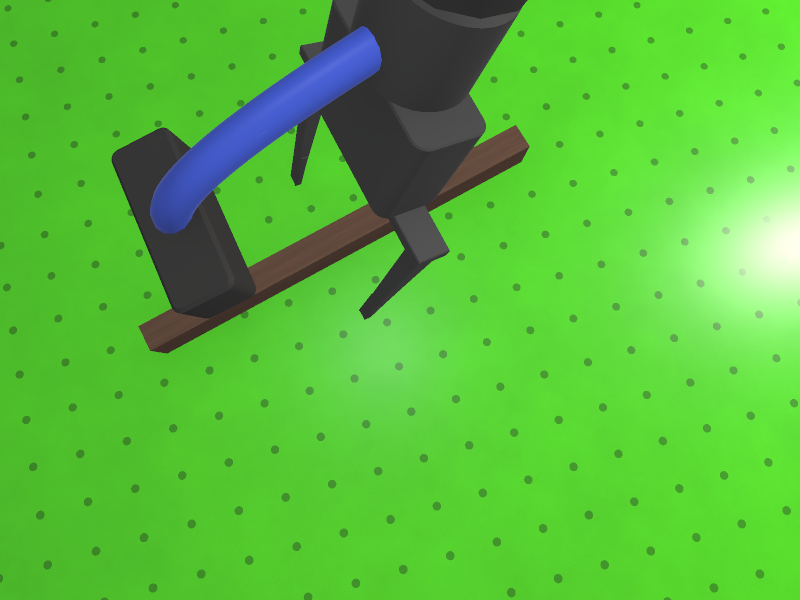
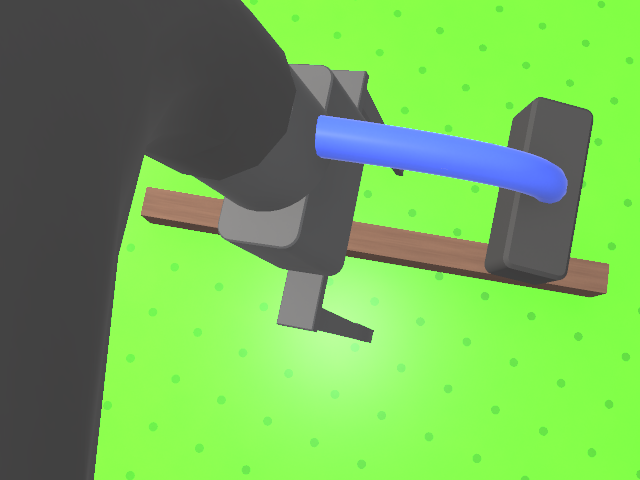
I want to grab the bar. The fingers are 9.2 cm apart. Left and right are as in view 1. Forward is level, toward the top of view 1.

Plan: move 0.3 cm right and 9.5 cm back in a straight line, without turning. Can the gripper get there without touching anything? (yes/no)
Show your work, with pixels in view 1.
Path of the gripper's tip: (329, 245) to (331, 396)
Height above the table: 0.4 cm to 0.4 cm
After 4.6 cm, a finger hits the bar at (305, 238).
Answer: no
